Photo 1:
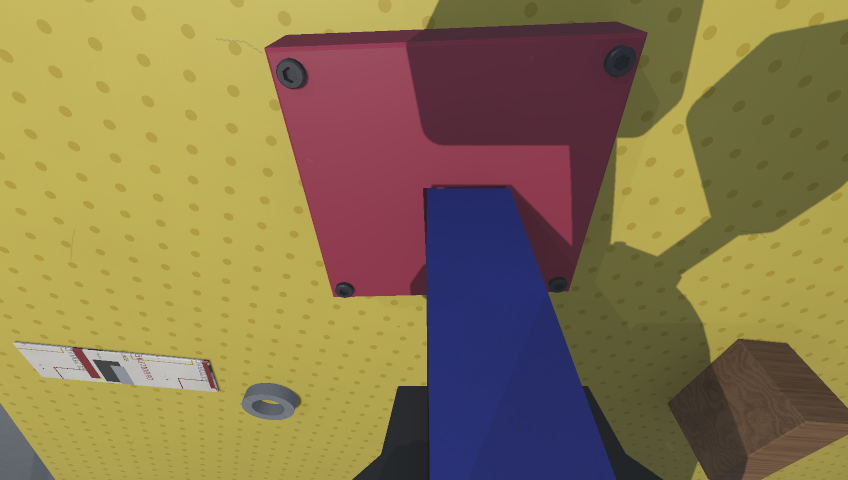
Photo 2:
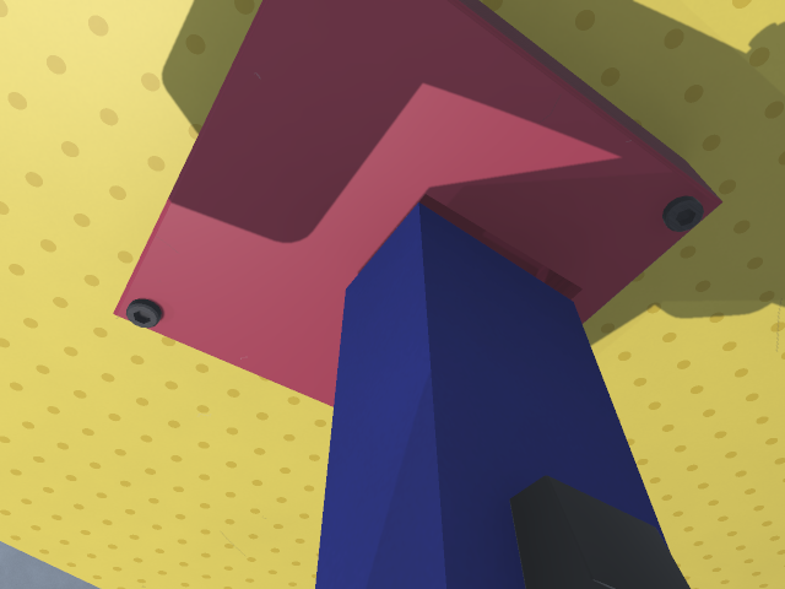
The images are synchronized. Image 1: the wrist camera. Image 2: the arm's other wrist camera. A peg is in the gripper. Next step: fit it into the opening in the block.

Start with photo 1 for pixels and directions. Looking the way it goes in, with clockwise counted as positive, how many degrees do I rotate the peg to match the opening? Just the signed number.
-2
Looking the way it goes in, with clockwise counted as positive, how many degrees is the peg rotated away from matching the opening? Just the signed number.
+2
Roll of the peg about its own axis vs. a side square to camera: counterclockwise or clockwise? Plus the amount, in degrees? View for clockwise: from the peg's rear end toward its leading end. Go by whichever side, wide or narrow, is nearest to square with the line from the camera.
10 deg clockwise
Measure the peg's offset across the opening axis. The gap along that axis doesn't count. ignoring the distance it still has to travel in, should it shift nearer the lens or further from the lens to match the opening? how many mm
further from the lens, 3 mm
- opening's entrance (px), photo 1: (462,238)
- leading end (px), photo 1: (463,241)
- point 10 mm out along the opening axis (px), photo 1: (465,258)
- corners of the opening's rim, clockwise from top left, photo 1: (422,187), (506,185), (494,280), (426,282)
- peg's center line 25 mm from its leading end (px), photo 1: (472,301)
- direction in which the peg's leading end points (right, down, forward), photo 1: [0.00, -0.62, 0.78]
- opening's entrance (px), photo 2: (469,286)
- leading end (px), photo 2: (460,295)
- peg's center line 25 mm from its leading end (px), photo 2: (474,391)
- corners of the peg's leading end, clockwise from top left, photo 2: (418,202), (573,301), (493,369), (345,288)
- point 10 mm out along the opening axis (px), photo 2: (474,318)
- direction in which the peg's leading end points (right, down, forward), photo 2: [0.00, -0.62, 0.78]
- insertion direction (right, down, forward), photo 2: [0.00, -0.62, 0.78]
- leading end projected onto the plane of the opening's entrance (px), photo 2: (458,280)
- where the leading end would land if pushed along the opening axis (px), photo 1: (462,232)
